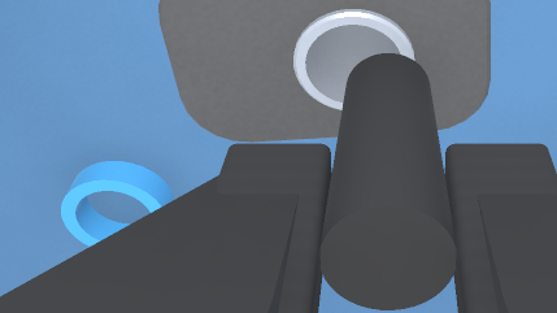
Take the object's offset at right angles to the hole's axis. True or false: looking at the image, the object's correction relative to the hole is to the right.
False
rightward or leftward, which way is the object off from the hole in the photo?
rightward
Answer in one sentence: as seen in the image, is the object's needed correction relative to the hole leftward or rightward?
Its needed correction is leftward.
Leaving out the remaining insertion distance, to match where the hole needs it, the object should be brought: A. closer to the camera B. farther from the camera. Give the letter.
A
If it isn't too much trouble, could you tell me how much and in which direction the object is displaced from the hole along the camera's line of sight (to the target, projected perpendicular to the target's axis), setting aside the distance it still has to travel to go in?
3.2 mm away from the camera
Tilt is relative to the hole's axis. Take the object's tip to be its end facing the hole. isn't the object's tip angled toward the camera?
no
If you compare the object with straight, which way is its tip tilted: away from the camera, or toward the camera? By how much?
Away from the camera, 5 degrees
